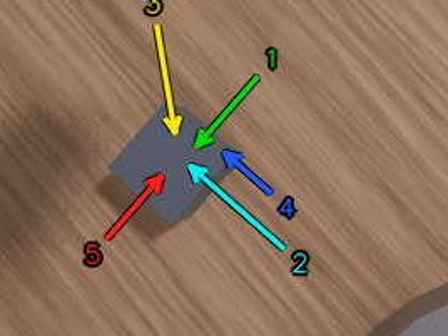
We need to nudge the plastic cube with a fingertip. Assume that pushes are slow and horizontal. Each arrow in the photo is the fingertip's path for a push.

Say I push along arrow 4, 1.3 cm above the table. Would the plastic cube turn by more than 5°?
Yes.
